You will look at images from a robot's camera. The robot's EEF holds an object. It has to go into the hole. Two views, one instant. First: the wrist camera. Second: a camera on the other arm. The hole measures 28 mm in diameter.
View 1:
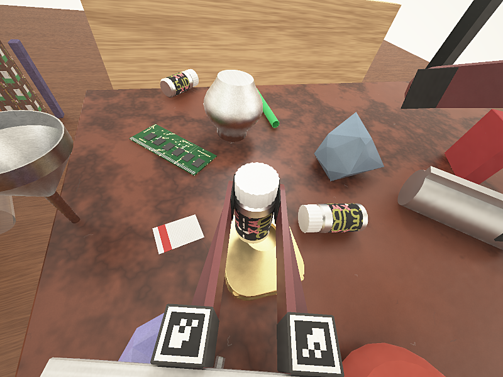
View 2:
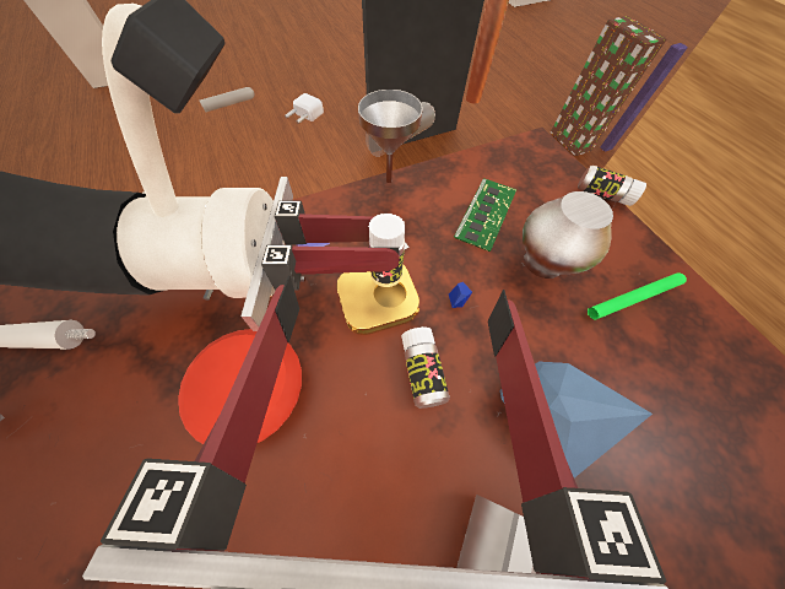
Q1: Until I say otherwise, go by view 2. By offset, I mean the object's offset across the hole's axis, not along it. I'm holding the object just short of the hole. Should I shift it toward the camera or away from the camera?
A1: I should shift it toward the camera.
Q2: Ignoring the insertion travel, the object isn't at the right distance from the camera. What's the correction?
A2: Bring it closer to the camera.
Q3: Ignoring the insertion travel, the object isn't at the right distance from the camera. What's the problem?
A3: It's too far from the camera.
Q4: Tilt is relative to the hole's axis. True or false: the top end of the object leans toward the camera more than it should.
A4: False
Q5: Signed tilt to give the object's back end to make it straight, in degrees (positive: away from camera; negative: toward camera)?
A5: -5.1°
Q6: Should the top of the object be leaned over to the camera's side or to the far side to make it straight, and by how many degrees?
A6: To the camera's side, 5.1 degrees.
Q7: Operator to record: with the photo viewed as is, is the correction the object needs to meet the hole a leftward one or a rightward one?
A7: Rightward
